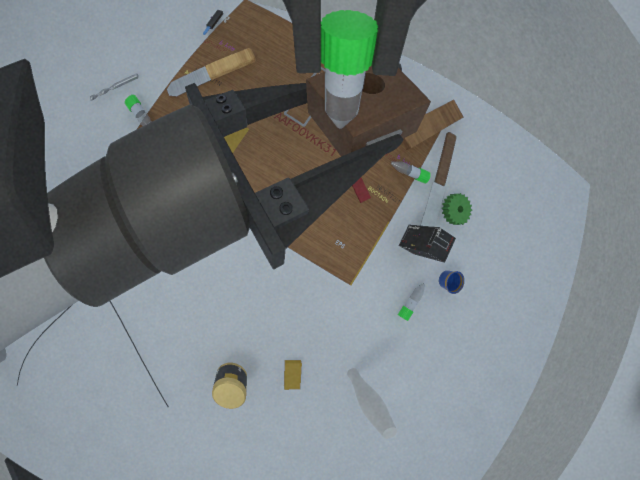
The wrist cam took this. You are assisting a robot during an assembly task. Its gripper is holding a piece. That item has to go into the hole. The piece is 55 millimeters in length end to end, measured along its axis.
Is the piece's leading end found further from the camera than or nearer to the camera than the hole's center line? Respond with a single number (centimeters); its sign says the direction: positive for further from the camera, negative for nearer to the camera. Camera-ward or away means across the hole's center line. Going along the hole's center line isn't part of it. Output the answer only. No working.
-2.98
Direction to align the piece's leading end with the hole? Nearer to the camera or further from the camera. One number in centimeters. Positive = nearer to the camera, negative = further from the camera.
-2.98
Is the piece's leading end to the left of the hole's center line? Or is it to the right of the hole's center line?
Left
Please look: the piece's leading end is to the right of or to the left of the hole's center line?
Left
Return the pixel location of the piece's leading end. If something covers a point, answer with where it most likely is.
[340, 125]
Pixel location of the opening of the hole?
[370, 83]
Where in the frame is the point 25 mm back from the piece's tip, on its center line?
[343, 87]
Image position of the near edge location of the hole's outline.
[368, 93]
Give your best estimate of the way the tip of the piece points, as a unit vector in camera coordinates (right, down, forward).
[0.00, 0.26, 0.97]
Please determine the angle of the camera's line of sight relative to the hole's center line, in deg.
45
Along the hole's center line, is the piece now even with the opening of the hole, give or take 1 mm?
Yes
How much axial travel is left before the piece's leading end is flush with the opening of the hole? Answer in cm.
0.01 cm
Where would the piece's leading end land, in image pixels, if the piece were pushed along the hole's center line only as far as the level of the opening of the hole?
[340, 125]
